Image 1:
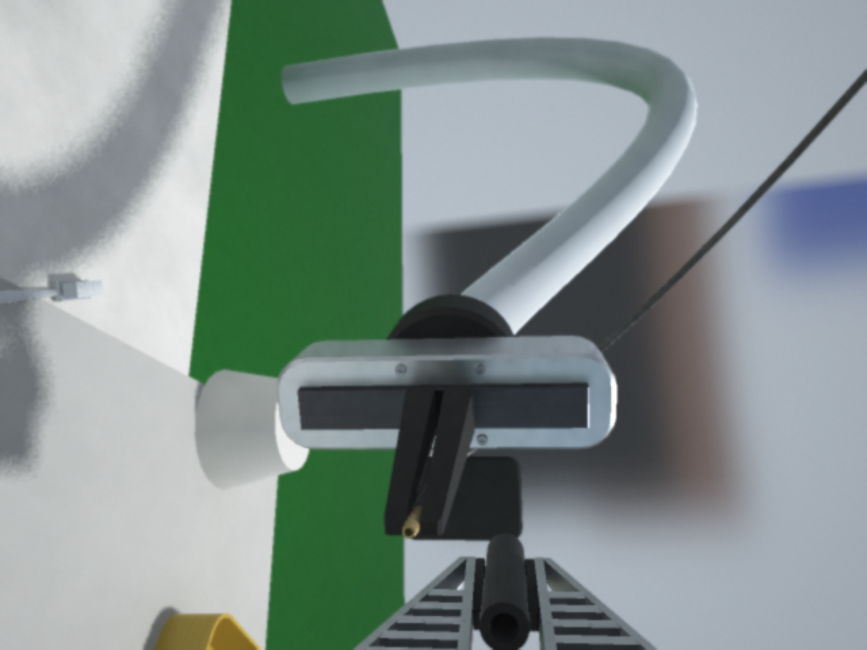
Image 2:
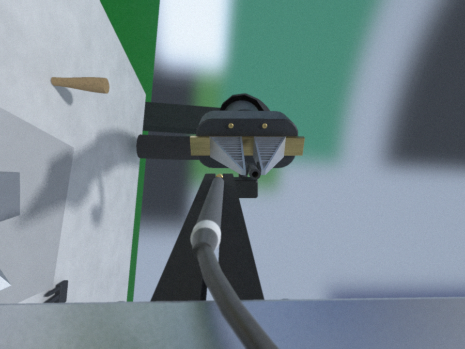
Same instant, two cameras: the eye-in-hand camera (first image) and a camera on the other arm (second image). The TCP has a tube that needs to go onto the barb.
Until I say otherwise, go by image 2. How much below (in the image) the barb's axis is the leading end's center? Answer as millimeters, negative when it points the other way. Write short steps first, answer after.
Leading end at [255, 174], barb at [219, 176]
Gap along the axis ≈ 24.8 mm
Pushed straight on, it lands at [259, 179]
Its miss has a component of 3.0 px toward the bottom of the picture
Scale that way ≈ 1.53 px/mm
Offset = 3.0 / 1.53 = 2.0 mm
=> 2.0
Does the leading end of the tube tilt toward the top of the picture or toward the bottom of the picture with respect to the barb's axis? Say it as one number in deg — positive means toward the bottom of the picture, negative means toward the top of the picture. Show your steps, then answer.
Leading end at [255, 174]
30 mm back along its center line: [250, 168]
If it were straight, that would be at [251, 170]
The difference has a component of 1.7 px toward the top of the picture
At about 1.14 px/mm, that's 1.7 / 1.14 = 1.5 mm
Its back end leans asin(1.5 / 30) = 3° that way, so its leading end points toward the bottom of the picture
=> 3
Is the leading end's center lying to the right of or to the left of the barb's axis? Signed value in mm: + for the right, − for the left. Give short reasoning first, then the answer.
Leading end at [255, 174], barb at [219, 176]
Gap along the axis ≈ 24.8 mm
Pushed straight on, it lands at [259, 179]
Its miss has a component of 40.0 px to the right
Scale that way ≈ 1.54 px/mm
Offset = 40.0 / 1.54 = 26.0 mm
=> 26.0
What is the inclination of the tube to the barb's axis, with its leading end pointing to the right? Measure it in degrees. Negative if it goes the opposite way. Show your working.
Leading end at [255, 174]
30 mm back along its center line: [250, 168]
If it were straight, that would be at [251, 170]
The difference has a component of 0.5 px to the left
At about 1.15 px/mm, that's 0.5 / 1.15 = 0.4 mm
Its back end leans asin(0.4 / 30) = 1° that way, so its leading end points to the right
=> 1
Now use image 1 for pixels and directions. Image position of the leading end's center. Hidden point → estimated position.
[505, 551]
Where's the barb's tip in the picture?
[408, 532]
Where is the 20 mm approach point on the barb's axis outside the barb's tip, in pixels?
[396, 552]
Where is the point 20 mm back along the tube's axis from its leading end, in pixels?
[505, 585]
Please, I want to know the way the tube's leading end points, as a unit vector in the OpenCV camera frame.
[0.12, 0.02, 0.99]
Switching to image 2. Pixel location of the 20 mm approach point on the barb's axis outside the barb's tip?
[220, 172]
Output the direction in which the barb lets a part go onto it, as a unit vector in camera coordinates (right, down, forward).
[0.03, 0.12, -0.99]
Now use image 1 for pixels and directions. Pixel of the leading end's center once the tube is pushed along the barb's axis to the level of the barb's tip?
[504, 525]
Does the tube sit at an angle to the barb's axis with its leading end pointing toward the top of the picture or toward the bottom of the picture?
Up
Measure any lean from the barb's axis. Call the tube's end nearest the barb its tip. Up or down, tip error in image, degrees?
Up 3°
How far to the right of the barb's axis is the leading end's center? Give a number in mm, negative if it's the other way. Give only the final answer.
25.8
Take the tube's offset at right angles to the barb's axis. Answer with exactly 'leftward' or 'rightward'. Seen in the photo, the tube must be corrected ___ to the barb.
leftward
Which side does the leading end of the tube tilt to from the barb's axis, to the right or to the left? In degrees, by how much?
Right, 1°
